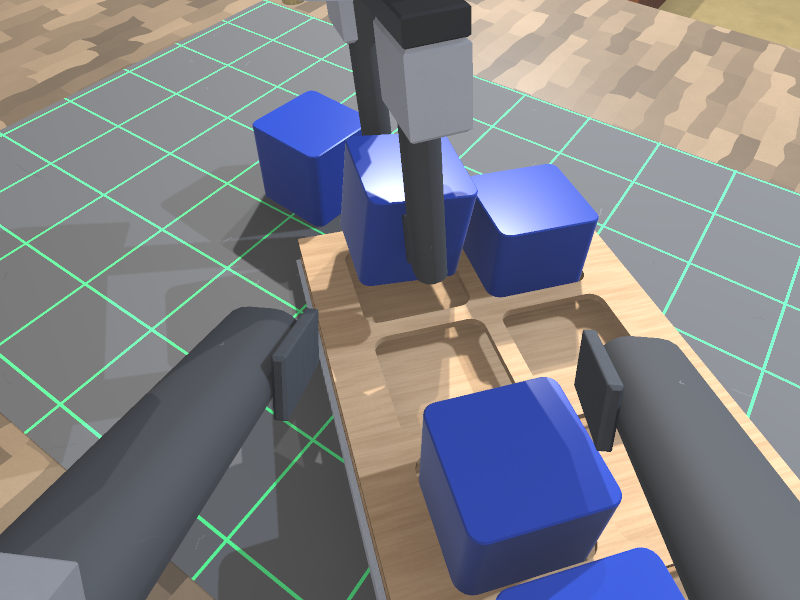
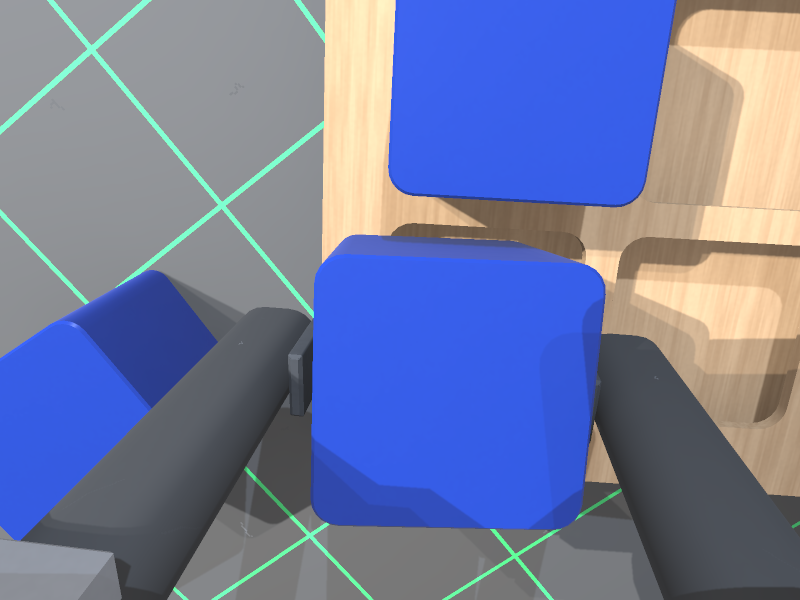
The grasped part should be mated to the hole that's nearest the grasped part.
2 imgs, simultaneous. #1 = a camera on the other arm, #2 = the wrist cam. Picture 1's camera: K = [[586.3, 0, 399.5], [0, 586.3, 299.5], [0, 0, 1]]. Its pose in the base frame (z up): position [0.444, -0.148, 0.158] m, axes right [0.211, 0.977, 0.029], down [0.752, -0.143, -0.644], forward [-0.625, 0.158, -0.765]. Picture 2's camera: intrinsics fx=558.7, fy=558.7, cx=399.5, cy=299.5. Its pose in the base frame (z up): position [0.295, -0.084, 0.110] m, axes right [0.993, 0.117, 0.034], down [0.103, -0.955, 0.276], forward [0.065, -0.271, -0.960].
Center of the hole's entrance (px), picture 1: [405, 276]
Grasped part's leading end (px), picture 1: [397, 246]
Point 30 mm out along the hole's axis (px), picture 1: [407, 203]
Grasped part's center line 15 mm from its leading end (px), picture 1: [402, 211]
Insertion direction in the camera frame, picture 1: [-0.01, 0.70, 0.71]
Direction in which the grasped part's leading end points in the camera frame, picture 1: [-0.12, 0.66, 0.74]
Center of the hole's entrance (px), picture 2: [479, 322]
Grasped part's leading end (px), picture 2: [430, 332]
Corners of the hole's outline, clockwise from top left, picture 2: [388, 221], [589, 233], [562, 416], [379, 403]
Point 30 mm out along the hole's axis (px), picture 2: [500, 394]
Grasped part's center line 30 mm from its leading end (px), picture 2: [451, 391]
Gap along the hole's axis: 6 mm
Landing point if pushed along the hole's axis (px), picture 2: [429, 321]
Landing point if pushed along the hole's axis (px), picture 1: [397, 259]
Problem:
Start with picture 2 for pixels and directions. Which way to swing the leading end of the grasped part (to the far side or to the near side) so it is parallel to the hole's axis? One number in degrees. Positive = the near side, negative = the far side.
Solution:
4
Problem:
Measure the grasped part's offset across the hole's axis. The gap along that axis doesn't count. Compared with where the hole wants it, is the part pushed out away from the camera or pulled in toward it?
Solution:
Pulled in
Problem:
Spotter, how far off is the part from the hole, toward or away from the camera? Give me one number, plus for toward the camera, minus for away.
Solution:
+2 mm
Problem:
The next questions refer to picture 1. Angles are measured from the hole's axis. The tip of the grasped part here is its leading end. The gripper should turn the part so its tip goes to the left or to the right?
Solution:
So the tip goes to the right.
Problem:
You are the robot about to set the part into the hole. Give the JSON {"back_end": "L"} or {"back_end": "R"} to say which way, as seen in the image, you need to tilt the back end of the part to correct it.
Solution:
{"back_end": "L"}
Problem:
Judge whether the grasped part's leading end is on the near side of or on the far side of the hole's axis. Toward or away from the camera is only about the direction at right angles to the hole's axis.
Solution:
Far side
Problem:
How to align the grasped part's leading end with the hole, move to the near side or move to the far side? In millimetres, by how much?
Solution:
Near side, 9 mm
